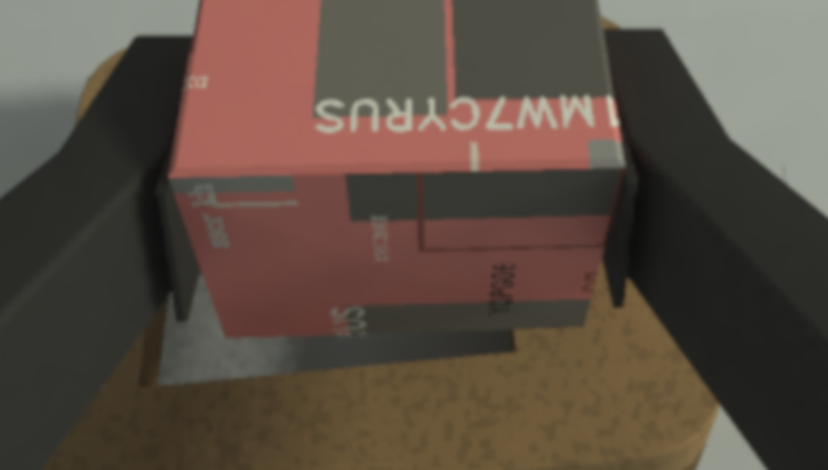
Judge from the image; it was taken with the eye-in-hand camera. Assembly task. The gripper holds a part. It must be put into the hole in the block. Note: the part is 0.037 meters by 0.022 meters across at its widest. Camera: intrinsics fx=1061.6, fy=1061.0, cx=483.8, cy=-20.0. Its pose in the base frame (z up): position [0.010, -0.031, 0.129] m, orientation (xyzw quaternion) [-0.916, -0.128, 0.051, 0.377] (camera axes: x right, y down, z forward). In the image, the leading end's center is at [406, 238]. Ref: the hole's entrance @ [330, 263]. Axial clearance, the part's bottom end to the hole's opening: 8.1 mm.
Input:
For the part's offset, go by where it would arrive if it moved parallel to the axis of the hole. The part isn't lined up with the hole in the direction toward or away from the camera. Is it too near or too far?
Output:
Too near

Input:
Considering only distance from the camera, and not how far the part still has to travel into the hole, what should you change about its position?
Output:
Move it farther from the camera

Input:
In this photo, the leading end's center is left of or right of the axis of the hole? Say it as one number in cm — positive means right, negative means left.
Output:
0.89

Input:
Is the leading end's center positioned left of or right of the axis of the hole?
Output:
Right

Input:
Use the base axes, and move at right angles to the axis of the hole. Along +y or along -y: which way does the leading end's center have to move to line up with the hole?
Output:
-y

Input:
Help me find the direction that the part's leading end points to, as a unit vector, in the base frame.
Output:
[-0.05, 0.04, -1.00]

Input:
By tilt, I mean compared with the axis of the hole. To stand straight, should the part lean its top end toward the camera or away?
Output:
away

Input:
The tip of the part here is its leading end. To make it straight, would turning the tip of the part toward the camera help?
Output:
Yes

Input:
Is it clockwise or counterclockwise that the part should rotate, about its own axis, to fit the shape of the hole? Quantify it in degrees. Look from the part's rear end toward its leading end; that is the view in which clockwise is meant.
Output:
3° counterclockwise

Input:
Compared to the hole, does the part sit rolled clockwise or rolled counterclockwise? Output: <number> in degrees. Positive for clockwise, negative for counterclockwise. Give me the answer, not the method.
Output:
3

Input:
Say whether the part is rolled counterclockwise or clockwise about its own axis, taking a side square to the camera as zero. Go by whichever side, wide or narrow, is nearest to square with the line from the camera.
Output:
Clockwise

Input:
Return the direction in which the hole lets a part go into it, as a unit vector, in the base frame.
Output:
[0.00, 0.00, -1.00]
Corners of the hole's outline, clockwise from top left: [165, 184], [492, 158], [516, 352], [138, 387]
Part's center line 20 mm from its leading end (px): [402, 138]
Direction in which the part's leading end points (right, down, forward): [-0.04, 0.67, 0.75]
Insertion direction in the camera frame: [0.00, 0.70, 0.71]
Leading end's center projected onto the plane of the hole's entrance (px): [410, 275]
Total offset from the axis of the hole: 0.95 cm
